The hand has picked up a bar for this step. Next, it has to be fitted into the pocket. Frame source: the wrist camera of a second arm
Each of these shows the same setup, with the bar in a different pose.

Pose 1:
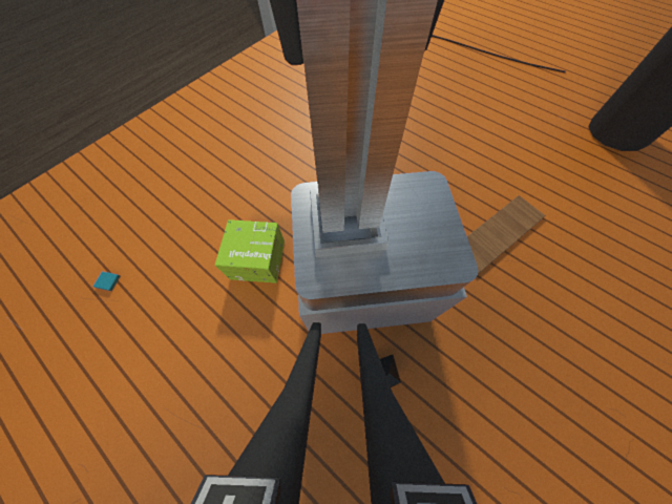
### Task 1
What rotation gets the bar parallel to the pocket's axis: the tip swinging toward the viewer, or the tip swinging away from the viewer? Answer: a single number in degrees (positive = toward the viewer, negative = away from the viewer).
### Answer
0
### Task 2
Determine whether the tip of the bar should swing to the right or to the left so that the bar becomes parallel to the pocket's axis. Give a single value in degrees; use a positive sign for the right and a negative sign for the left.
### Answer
0
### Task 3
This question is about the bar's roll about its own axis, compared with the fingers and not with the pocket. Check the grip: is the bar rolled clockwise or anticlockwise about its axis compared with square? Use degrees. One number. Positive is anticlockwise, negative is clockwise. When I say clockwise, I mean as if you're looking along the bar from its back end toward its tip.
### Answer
0
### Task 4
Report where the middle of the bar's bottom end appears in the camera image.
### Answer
[347, 206]
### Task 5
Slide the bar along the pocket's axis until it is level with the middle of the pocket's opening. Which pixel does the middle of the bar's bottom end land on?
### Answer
[347, 214]
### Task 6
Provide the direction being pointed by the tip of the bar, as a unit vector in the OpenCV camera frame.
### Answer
[0.01, 0.43, 0.90]

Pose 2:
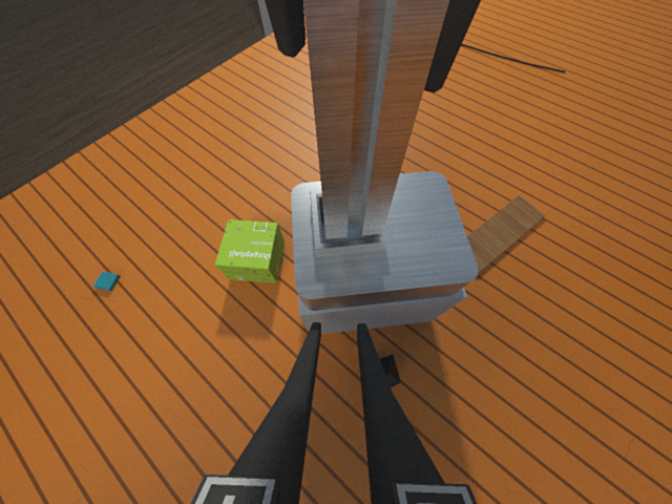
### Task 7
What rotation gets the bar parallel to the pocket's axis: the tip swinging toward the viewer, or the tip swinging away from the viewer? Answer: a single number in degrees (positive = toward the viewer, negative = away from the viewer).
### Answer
0
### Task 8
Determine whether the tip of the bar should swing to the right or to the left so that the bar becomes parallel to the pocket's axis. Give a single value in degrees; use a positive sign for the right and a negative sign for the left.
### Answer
0
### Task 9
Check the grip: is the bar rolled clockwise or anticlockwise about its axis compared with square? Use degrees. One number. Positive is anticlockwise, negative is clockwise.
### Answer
29
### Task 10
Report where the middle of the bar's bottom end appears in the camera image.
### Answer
[350, 212]
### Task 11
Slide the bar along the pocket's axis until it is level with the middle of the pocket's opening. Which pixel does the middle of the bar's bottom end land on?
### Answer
[350, 218]
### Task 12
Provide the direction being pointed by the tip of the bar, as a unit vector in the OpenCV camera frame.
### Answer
[0.01, 0.43, 0.90]

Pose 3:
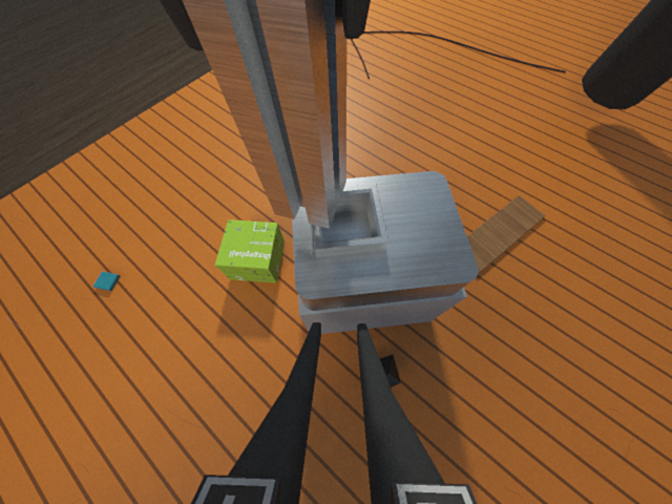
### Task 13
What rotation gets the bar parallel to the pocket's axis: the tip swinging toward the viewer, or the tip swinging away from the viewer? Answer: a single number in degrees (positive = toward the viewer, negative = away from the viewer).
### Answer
1
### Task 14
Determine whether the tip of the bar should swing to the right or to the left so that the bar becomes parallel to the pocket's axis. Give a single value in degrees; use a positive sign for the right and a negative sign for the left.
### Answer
-1
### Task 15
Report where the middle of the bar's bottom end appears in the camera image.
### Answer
[311, 198]
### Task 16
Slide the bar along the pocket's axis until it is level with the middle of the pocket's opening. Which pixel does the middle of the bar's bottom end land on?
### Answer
[313, 212]
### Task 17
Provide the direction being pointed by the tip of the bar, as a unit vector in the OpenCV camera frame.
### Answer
[0.03, 0.41, 0.91]

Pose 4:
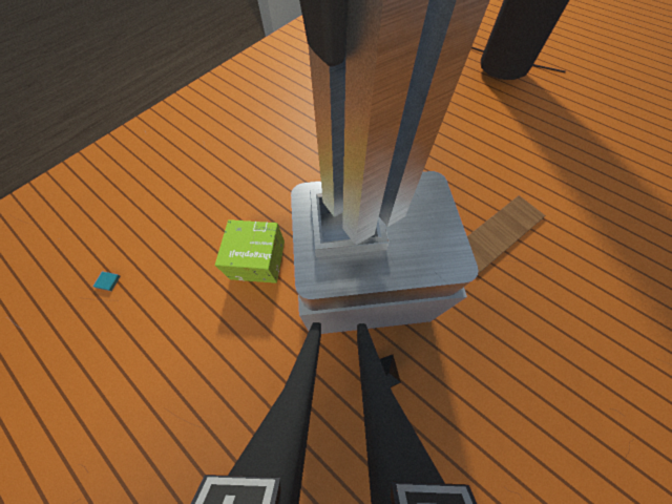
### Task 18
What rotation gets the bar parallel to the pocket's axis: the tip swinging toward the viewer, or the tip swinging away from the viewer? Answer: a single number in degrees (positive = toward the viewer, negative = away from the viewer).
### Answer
0
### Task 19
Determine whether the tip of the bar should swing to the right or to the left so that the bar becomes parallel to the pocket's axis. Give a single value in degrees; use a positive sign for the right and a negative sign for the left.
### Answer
0
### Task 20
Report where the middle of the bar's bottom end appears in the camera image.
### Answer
[363, 209]
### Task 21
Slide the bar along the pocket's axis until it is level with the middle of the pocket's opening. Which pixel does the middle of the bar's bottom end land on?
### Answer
[361, 226]
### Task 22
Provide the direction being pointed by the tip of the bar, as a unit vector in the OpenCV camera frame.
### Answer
[0.01, 0.43, 0.90]

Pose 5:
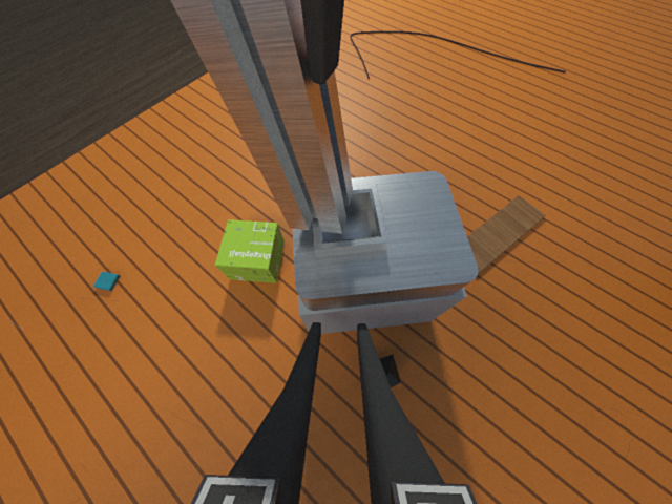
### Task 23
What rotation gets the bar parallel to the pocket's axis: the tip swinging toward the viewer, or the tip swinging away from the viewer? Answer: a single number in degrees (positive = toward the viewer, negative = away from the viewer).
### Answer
-5
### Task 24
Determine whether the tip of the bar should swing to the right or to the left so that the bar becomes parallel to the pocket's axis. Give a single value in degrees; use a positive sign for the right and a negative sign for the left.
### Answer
-8
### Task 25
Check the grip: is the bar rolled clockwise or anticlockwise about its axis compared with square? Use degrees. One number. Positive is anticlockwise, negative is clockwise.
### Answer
16
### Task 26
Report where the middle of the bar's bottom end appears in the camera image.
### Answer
[322, 209]
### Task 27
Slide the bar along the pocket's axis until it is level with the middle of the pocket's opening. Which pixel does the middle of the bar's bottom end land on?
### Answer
[322, 212]
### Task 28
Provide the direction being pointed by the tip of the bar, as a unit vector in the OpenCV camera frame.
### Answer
[0.16, 0.50, 0.85]

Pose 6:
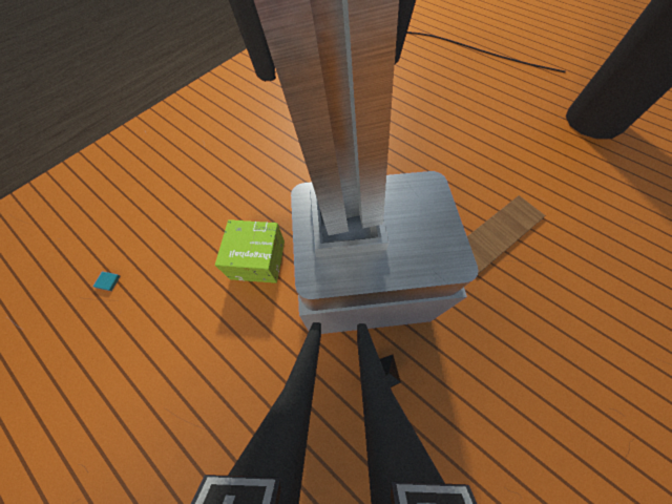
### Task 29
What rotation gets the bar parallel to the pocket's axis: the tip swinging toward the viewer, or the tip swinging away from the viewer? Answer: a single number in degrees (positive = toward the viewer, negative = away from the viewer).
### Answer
2
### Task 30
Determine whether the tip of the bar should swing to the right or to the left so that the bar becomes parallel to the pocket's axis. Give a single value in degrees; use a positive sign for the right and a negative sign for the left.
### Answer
-6
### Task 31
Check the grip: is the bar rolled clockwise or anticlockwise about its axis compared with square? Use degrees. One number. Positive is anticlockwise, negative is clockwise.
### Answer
0
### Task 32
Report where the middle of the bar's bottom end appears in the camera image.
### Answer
[350, 206]
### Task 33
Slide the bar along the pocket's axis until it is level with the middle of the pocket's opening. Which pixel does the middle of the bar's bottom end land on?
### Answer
[350, 212]
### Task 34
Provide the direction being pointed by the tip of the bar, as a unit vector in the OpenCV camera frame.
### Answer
[0.12, 0.41, 0.91]

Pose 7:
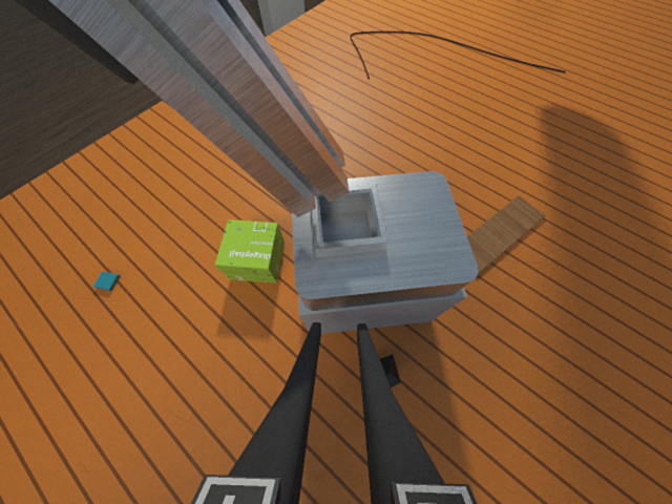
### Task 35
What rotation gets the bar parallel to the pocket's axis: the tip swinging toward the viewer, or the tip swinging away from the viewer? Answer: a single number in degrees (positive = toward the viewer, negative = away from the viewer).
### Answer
-6
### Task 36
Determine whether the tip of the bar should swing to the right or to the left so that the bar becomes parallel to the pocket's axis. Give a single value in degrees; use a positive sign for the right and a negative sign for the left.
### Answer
-30
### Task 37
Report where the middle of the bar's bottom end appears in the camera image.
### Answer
[321, 184]
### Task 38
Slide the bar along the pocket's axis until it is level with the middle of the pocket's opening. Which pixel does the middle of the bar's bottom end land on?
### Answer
[323, 207]
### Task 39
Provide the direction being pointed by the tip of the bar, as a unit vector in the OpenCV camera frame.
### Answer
[0.51, 0.44, 0.74]

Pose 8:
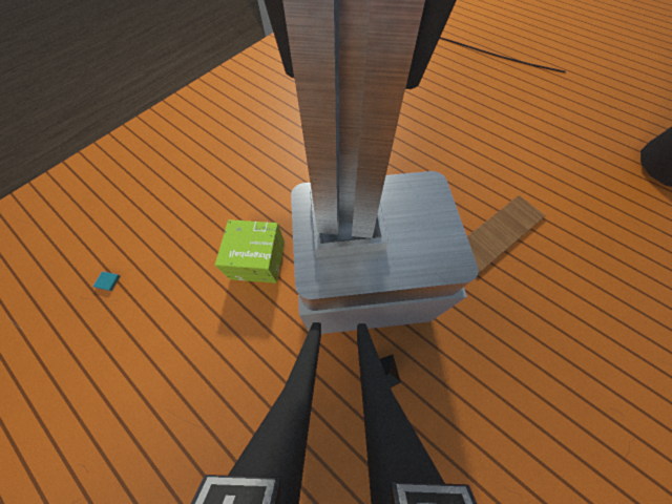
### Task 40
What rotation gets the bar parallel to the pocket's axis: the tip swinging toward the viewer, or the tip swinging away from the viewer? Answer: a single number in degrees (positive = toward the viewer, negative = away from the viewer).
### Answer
0
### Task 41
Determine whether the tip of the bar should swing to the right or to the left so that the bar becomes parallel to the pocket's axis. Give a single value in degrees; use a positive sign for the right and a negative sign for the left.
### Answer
0
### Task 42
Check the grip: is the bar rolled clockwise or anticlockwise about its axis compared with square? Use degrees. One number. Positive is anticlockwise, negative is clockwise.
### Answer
0
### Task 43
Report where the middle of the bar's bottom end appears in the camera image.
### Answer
[347, 212]
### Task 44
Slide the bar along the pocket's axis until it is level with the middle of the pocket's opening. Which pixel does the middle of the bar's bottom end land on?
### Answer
[347, 214]
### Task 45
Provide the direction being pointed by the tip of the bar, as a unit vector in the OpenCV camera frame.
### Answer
[0.01, 0.43, 0.90]
